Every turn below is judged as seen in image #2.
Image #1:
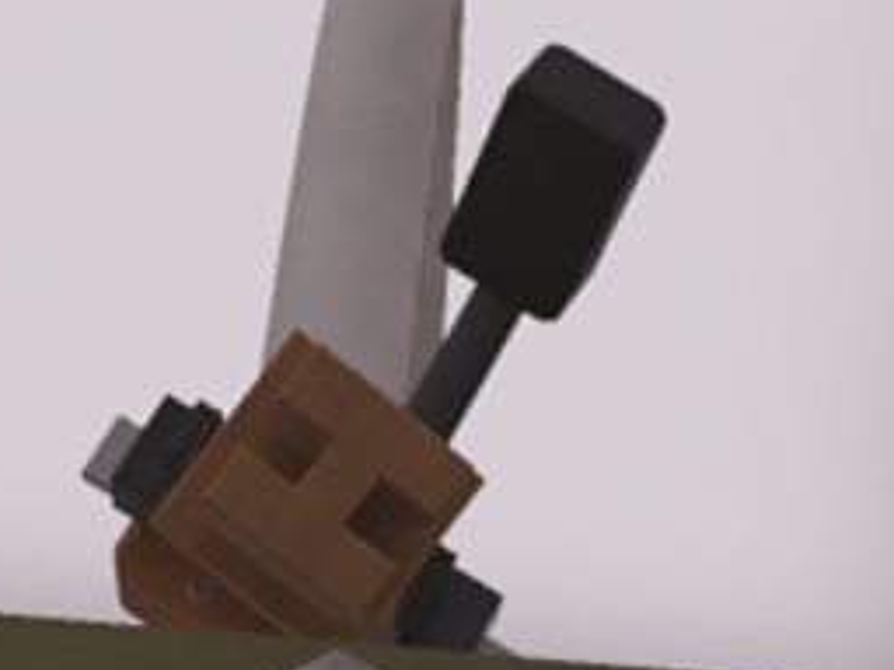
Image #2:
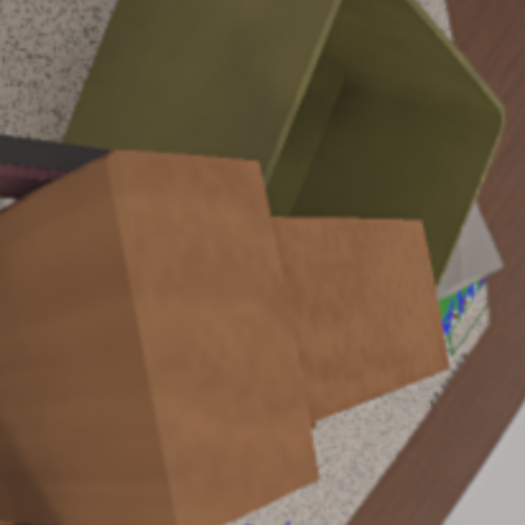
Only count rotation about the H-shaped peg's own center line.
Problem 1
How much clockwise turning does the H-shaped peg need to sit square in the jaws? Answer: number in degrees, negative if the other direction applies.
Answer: 6.6
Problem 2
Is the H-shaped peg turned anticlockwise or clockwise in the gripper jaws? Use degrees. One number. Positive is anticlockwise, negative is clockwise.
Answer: 6.6
